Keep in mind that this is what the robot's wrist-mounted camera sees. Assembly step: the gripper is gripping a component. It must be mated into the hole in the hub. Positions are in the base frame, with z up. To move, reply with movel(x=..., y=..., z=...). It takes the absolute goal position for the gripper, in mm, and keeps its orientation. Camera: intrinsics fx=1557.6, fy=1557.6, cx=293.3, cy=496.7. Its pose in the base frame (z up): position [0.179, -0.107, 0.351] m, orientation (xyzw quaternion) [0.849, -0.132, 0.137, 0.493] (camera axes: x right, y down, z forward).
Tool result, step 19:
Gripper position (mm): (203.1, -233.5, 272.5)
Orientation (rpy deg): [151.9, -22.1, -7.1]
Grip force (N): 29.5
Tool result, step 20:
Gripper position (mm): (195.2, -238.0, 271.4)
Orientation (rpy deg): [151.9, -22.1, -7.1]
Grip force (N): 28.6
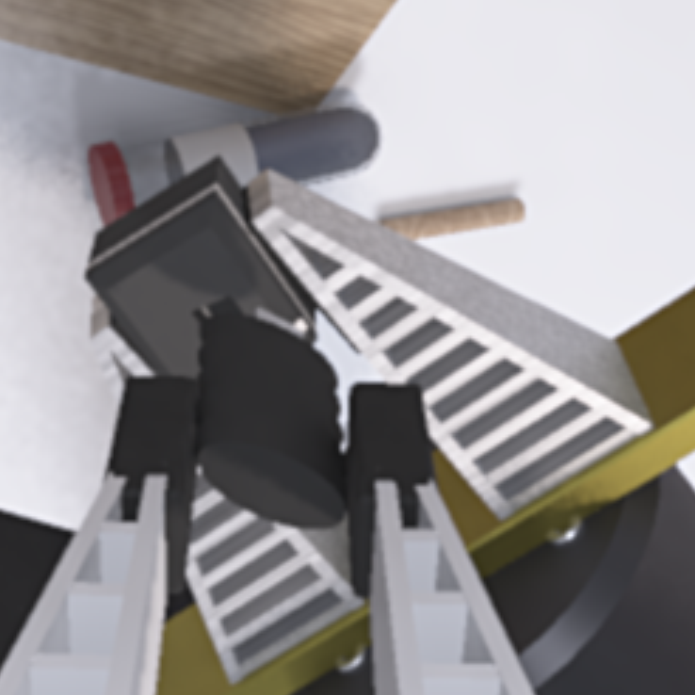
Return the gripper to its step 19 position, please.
movel(x=203.1, y=-233.5, z=272.5)
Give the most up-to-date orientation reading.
[151.9, -22.1, -7.1]
